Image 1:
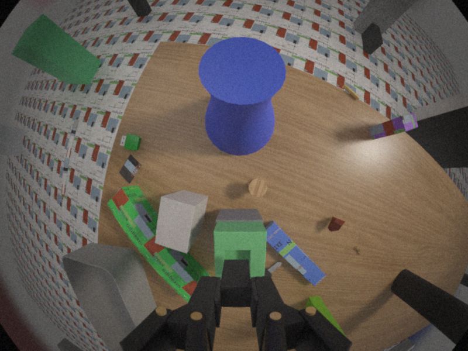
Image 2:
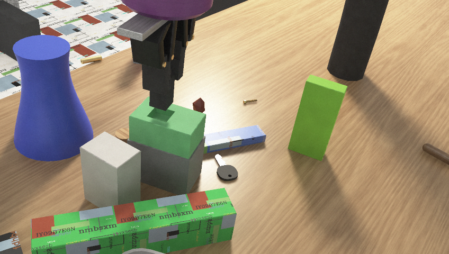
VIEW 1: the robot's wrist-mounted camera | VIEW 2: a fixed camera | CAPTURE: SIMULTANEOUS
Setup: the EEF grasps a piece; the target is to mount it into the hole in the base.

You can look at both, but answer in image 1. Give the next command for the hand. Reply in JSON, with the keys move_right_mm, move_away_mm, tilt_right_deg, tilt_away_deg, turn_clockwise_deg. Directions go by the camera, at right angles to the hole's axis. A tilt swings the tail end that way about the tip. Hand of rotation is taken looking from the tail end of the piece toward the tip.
{"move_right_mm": 0.7, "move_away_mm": -0.1, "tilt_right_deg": 0, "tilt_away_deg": 0, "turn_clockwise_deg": 0}
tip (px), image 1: (236, 269)
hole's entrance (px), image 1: (237, 261)
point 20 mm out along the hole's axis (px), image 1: (237, 274)
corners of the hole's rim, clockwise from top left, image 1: (223, 249), (250, 249), (250, 272), (224, 272)
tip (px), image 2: (161, 104)
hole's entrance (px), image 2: (161, 113)
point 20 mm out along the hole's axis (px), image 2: (161, 96)
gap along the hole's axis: 12 mm
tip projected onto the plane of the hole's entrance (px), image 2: (160, 114)
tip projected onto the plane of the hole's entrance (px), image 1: (236, 261)
